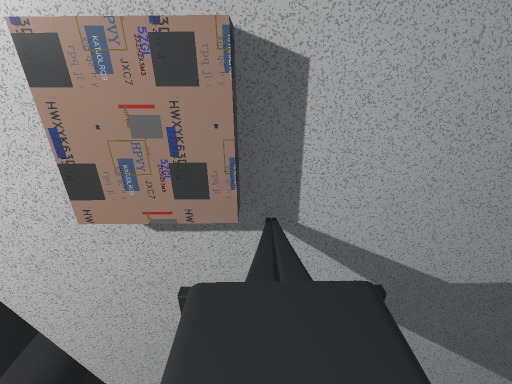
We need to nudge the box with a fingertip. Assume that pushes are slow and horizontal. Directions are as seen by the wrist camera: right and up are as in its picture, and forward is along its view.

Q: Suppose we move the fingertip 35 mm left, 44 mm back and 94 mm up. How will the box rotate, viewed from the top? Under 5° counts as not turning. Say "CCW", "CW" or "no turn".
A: CCW
